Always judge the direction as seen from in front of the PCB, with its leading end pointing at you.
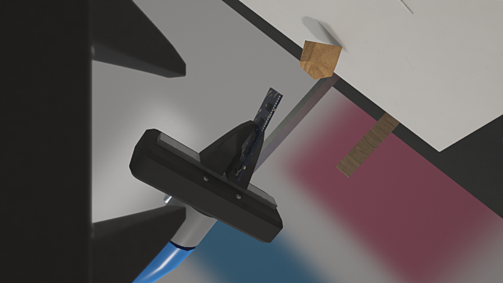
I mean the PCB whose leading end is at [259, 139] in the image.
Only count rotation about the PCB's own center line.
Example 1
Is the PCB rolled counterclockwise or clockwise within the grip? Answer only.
Counterclockwise
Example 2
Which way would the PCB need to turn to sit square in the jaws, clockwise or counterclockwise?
Clockwise
